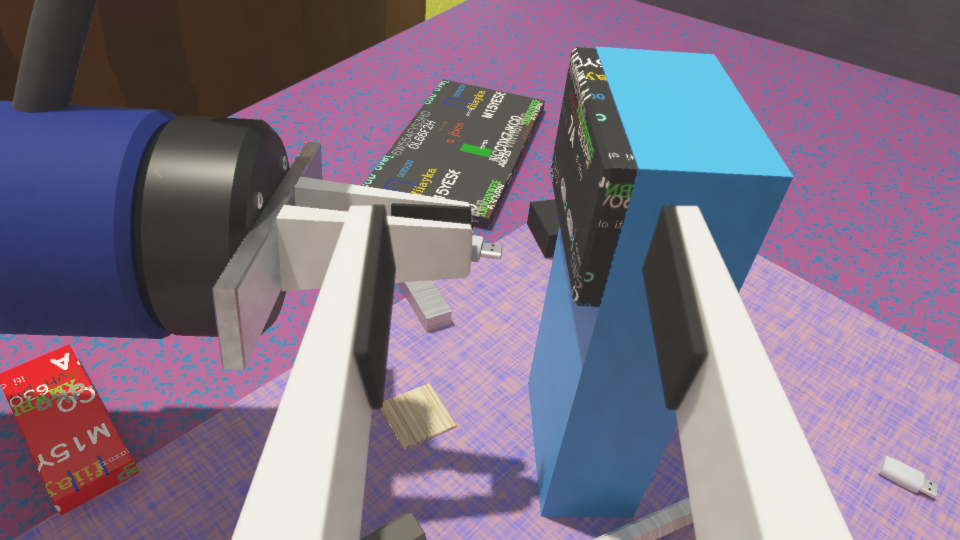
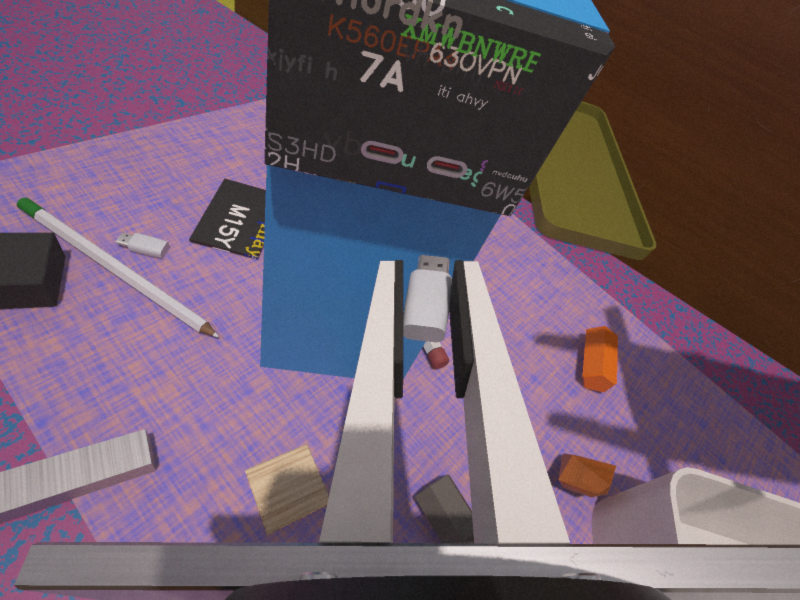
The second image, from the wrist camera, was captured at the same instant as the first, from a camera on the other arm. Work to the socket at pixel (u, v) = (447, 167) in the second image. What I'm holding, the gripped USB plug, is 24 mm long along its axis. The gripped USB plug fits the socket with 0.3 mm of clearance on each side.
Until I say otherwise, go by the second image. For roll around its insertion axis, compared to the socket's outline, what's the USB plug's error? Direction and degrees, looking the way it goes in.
Counterclockwise 15°

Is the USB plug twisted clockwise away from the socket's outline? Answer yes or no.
No

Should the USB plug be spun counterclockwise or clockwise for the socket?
Clockwise

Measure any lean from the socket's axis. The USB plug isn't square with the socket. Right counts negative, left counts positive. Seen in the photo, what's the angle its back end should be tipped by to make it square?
-8°

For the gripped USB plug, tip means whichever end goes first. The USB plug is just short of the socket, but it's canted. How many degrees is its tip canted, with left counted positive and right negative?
-8°

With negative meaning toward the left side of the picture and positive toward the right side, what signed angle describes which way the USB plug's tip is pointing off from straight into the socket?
+8°

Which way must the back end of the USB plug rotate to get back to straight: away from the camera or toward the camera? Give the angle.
Away from the camera, 3°

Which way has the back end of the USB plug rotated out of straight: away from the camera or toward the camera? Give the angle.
Toward the camera, 3°

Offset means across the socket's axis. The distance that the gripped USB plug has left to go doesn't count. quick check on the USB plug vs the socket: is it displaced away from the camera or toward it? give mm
away from the camera, 13.0 mm

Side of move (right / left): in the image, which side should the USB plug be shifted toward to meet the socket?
Right

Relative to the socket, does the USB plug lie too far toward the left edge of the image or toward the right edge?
It lies too far toward the left edge.
